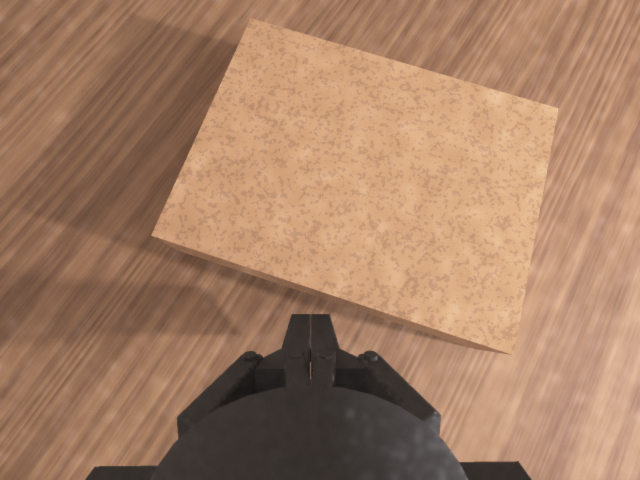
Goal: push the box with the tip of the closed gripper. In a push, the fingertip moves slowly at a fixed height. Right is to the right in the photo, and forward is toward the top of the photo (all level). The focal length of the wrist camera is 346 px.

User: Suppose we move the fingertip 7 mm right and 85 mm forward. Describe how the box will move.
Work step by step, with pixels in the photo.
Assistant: The push goes from (310, 335) to (325, 165).
In the photo, it goes mostly up.
The center of mass is at (362, 182). Projected to the push's height, it's at (364, 176).
The push's line passes left of the center of mass.
Pushing up, left of the center of mass, turns it clockwise.
Answer: It slides, and turns clockwise by about 15° (seen from above).

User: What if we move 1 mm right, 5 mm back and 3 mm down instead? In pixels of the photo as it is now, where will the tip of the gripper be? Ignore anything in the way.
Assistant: (312, 346)

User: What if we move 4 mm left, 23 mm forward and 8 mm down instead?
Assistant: (302, 286)

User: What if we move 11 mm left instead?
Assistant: (287, 335)
